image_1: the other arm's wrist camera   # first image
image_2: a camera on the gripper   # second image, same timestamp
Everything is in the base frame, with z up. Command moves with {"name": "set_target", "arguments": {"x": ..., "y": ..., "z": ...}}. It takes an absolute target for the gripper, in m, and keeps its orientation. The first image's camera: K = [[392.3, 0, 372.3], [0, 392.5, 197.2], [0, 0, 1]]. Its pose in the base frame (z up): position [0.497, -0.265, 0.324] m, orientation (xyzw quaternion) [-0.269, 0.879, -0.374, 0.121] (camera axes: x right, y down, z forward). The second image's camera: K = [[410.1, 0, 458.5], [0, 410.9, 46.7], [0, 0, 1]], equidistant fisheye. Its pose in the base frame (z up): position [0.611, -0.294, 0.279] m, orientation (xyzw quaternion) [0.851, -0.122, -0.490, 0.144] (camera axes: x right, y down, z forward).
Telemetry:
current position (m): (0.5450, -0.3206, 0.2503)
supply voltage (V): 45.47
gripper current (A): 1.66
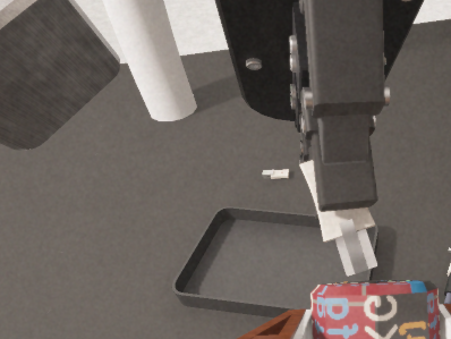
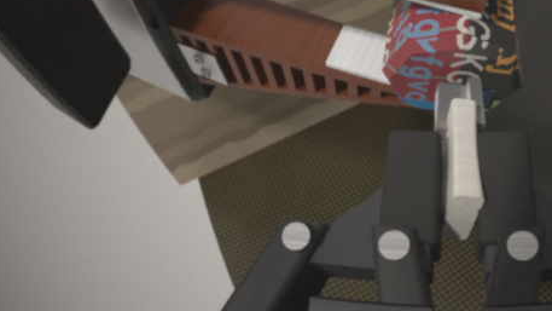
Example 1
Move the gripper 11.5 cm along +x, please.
{"name": "set_target", "arguments": {"x": 0.6600, "y": -0.3206, "z": 0.2503}}

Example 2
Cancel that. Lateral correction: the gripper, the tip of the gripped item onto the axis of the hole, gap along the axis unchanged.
{"name": "set_target", "arguments": {"x": 0.5423, "y": -0.3238, "z": 0.2490}}
